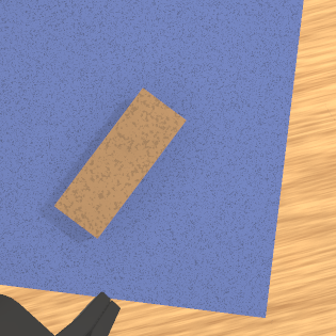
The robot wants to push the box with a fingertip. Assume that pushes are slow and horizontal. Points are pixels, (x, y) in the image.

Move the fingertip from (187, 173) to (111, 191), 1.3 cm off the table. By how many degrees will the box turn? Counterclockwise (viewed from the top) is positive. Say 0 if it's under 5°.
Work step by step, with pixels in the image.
In the image, it goes mostly left.
The center of mass is at (121, 163).
The push's line passes below the center of mass.
Pushing left, below the center of mass, turns it clockwise.
Answer: -20
